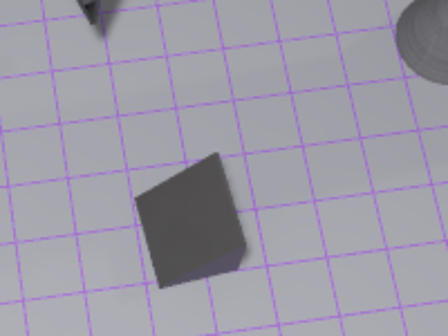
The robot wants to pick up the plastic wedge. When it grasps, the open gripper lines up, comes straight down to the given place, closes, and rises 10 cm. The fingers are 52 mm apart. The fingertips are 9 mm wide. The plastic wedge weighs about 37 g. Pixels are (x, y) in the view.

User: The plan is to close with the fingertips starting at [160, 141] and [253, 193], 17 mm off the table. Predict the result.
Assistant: It slips out as the fingers close.
